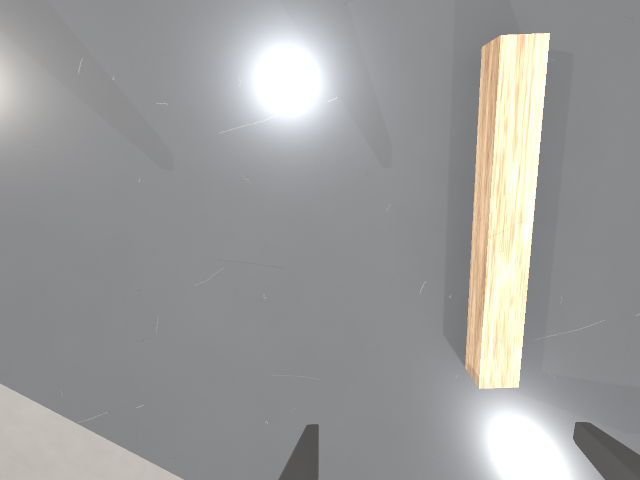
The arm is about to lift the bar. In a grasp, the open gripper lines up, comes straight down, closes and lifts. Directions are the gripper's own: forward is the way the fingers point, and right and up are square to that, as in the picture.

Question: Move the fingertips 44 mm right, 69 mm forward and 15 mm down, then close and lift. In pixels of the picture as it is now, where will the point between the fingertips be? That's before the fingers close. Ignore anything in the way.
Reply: [488, 361]

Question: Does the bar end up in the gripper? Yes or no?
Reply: Yes
